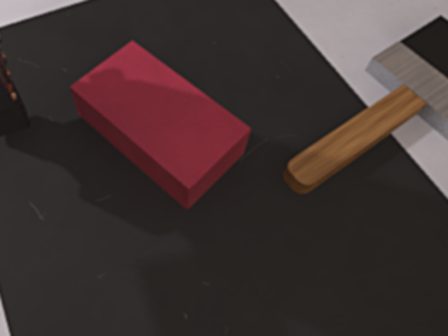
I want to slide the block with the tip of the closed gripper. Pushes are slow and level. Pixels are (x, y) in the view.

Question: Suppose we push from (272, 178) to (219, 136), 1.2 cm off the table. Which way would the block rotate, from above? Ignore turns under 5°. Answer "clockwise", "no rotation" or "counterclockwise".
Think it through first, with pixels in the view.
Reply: In the view, it goes mostly left.
The center of mass is at (158, 120).
The push's line passes above the center of mass.
Pushing left, above the center of mass, turns it counterclockwise.
Answer: counterclockwise
